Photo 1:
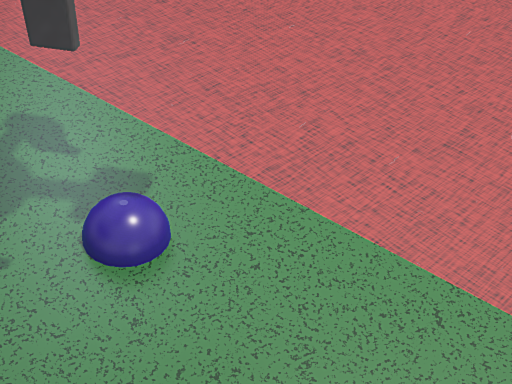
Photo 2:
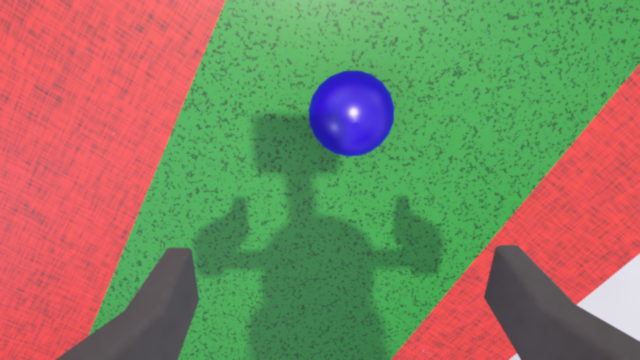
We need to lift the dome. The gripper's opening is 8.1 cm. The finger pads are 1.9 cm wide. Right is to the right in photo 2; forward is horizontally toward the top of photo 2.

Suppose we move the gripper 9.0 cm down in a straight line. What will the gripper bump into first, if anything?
Nothing
